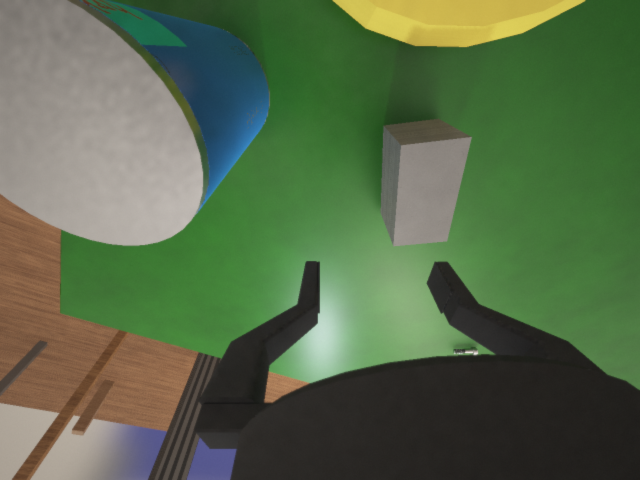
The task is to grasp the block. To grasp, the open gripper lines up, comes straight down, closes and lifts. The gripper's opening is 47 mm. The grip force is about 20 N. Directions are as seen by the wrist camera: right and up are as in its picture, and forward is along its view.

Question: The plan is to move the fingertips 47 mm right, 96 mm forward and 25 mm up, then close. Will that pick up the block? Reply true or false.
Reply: true
